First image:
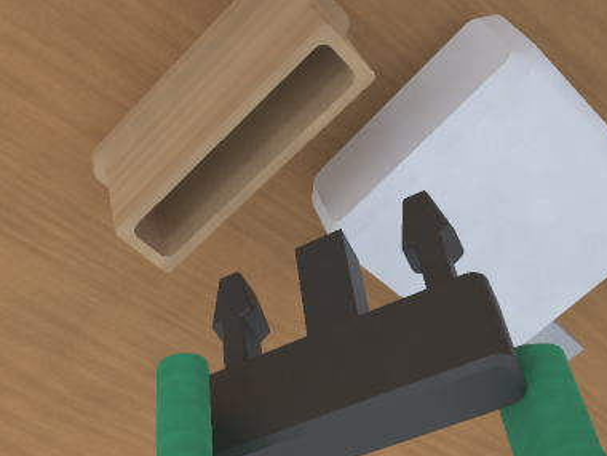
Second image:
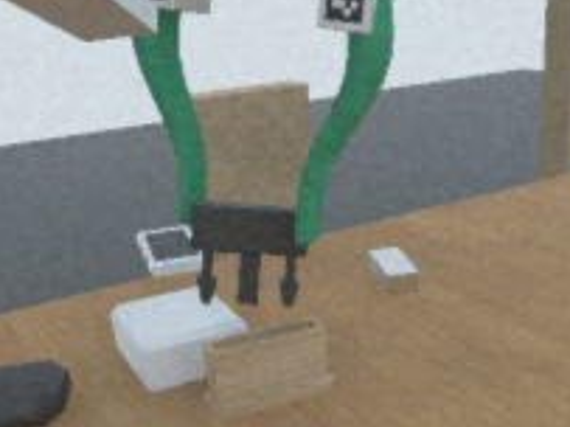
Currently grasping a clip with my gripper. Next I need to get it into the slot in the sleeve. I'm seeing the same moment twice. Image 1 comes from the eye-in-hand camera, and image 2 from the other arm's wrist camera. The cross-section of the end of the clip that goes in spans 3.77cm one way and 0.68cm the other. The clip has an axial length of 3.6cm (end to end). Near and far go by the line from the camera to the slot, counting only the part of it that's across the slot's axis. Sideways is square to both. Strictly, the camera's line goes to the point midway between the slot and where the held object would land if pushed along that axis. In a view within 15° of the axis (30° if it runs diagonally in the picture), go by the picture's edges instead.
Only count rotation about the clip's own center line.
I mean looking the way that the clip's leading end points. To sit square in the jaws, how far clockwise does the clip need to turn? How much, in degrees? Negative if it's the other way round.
28.2
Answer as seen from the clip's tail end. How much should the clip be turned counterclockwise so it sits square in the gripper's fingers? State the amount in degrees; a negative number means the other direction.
-28.2
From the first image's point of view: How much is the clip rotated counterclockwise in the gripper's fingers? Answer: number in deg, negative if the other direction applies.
28.2
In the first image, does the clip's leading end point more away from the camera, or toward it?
away
